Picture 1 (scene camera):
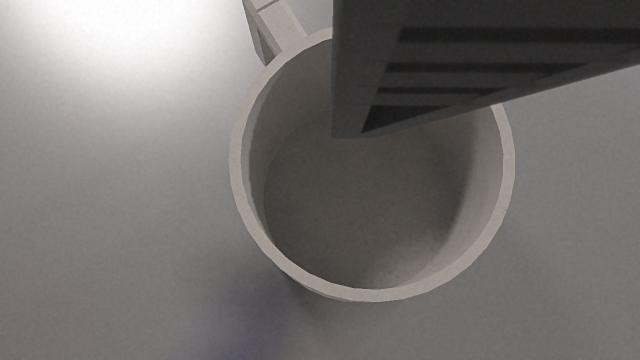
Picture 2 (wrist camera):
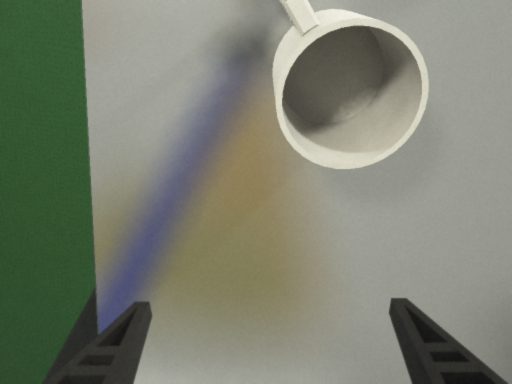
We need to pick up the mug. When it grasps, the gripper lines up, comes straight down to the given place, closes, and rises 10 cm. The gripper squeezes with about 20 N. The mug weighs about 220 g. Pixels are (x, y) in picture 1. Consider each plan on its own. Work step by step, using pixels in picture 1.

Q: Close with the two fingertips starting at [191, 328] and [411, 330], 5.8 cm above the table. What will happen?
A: Way in: clear.
Between the pads: nothing. They close 0.6 cm to the side of it.
Answer: The fingers miss it, and close on air.

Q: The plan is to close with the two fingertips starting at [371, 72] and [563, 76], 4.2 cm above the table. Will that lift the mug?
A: Way in: a finger hits the mug at [366, 24].
Answer: No

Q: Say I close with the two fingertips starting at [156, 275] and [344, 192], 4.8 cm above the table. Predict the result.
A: Way in: clear.
The fingers overlap it by 3.5 cm from their tips.
Width at the pads: 0.4 cm
Once gripped, the pads press on it head-on.
Weight: about 220 g
Center of mass: [354, 171], 4.1 cm horizontally from the middle of where it's gripped
The pads can hold that.
Answer: It's held firmly, and lifts cleanly.

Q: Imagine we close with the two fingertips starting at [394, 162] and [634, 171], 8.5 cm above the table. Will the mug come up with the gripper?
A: Way in: clear.
Between the pads: nothing. They close 0.2 cm short of it.
Answer: No.
